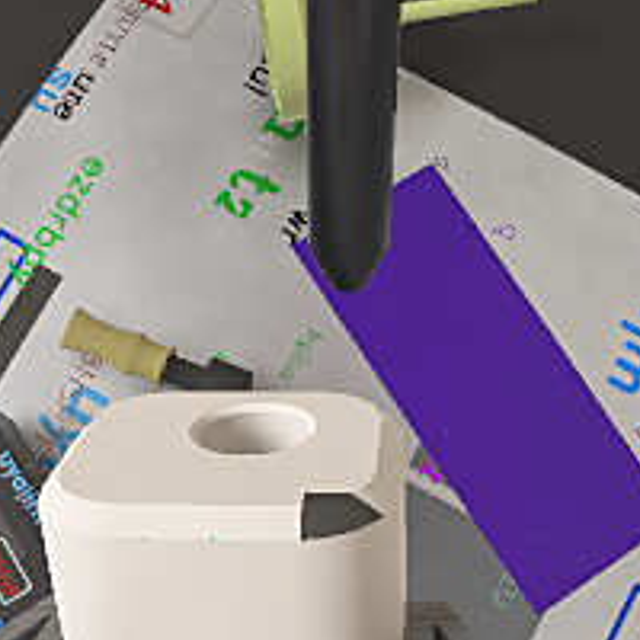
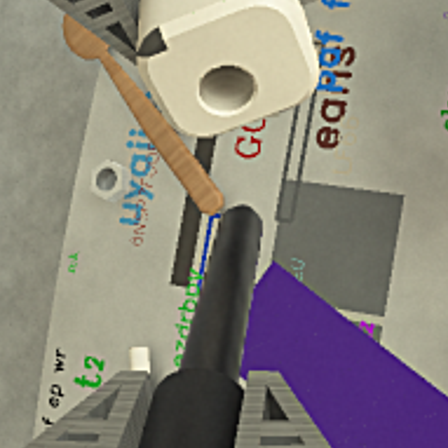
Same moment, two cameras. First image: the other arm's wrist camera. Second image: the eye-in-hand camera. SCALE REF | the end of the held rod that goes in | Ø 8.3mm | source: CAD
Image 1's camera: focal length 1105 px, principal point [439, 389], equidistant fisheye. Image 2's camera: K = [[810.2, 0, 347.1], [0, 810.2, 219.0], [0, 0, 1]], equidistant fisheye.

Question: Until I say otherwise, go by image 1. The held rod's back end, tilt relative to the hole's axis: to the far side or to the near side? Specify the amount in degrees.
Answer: 20° to the near side

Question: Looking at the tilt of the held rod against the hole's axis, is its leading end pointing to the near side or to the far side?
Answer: far side

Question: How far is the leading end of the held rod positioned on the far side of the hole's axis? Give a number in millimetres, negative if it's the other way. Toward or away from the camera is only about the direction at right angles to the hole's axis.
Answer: 22

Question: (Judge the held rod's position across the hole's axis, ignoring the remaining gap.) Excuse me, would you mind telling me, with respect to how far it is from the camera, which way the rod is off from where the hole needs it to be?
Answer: Too far from the camera

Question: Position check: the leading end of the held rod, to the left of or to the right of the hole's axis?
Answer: right

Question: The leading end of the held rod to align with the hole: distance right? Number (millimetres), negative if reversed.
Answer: -10
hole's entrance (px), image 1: [252, 427]
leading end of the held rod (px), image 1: [348, 279]
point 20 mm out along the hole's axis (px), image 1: [238, 198]
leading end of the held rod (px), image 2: [243, 215]
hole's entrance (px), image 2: [226, 90]
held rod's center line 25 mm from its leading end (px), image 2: [228, 281]
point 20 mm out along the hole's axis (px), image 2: [235, 161]
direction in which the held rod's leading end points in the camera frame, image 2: [-0.02, -0.43, 0.90]
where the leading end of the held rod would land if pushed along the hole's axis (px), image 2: [240, 193]
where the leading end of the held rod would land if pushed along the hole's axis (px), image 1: [349, 336]
